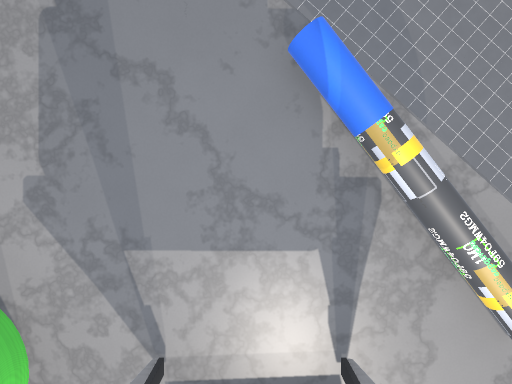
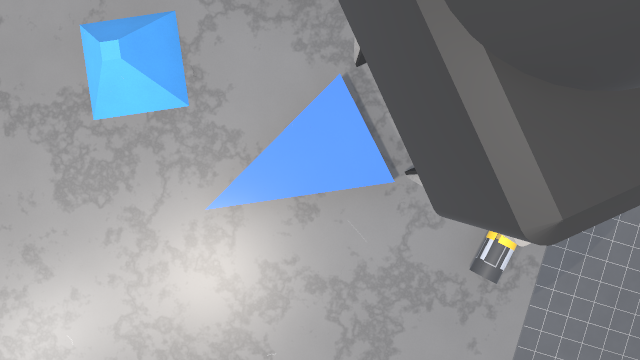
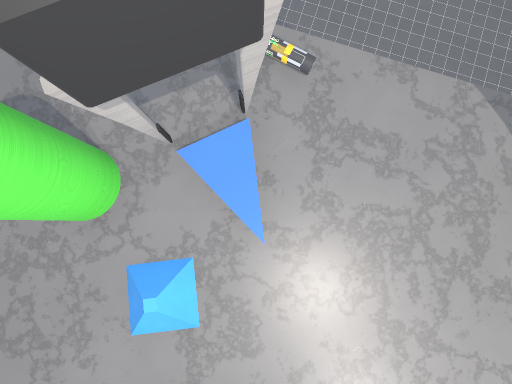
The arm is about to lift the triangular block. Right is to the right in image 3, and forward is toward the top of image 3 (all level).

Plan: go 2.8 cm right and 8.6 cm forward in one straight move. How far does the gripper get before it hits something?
About 5.2 cm
